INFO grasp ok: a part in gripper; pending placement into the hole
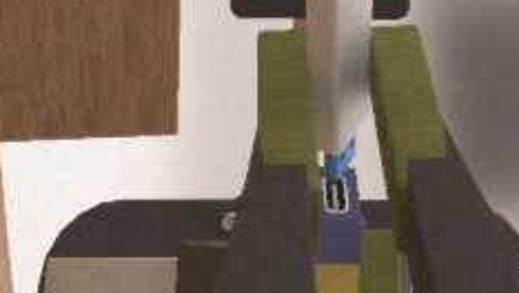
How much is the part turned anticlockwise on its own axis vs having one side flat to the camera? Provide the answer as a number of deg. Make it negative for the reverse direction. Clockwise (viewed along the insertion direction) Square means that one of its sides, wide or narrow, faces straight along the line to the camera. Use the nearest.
-26
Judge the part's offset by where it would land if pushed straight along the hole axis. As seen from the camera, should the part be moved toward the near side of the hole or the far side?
far
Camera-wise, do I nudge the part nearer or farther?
farther
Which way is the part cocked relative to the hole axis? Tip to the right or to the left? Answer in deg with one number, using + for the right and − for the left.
3
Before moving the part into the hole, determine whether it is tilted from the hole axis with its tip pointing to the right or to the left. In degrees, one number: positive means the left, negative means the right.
-3
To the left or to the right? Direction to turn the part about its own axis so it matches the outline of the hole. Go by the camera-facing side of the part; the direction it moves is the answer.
Right
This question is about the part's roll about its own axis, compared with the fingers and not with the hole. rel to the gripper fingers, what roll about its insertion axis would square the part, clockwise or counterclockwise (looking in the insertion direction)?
counterclockwise
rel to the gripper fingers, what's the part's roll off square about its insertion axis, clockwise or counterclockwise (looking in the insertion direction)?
clockwise
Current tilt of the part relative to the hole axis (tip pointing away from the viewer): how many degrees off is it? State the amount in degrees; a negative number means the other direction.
3
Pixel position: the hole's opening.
(335, 193)
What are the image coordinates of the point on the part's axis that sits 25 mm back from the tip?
(340, 28)
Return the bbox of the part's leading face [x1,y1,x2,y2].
[324, 149, 356, 182]
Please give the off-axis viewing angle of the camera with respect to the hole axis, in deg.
52°
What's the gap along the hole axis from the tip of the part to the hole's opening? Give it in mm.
8.8 mm
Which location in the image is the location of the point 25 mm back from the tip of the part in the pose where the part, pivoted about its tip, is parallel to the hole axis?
(350, 25)
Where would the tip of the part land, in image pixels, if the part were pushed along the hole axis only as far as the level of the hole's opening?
(337, 212)
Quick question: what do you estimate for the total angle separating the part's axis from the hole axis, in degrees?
4°
